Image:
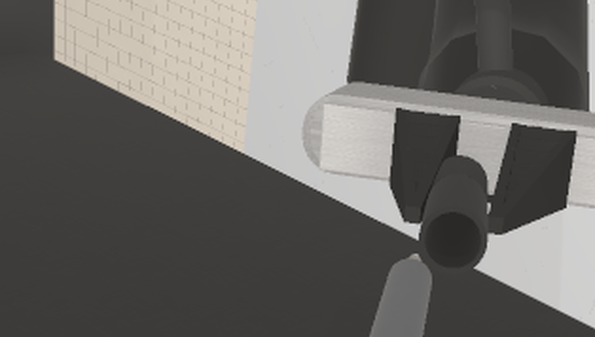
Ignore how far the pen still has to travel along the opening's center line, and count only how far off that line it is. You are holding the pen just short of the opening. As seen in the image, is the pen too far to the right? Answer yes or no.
No

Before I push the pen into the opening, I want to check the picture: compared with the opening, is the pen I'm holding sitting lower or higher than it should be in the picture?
lower
